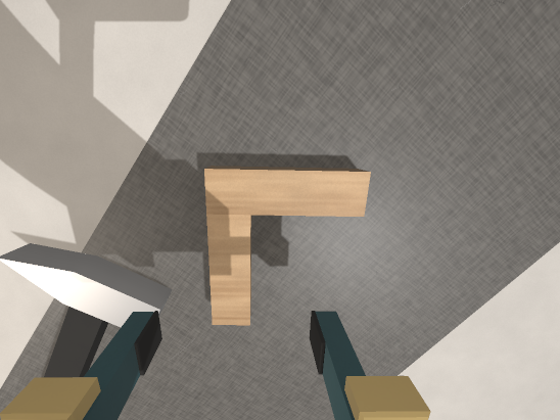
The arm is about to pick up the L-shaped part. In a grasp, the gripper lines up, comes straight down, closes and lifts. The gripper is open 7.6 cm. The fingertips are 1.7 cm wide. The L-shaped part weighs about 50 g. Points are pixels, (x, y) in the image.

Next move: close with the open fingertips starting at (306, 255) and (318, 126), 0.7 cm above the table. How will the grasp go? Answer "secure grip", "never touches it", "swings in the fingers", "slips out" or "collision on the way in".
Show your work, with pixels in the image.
Way in: clear.
The fingers overlap it by 1.4 cm from their tips.
Width at the pads: 2.4 cm
Once gripped, the pads press on it head-on.
Weight: about 50 g
Center of mass: (259, 226), 3.8 cm horizontally from the middle of where it's gripped
The pads can hold that.
Answer: secure grip
